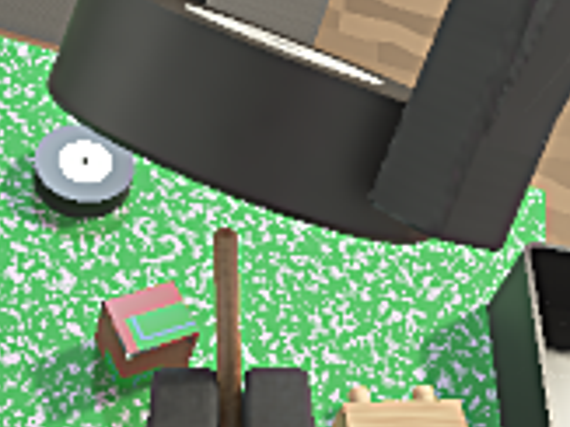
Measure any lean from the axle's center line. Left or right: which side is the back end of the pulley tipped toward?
Right
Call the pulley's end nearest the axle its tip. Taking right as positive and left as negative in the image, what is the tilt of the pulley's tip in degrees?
-23°
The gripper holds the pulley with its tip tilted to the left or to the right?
The tip is tilted to the left.
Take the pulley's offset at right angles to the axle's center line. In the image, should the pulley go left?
Yes
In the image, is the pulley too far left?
No
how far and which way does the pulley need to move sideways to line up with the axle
1.8 mm left
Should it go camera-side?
No.
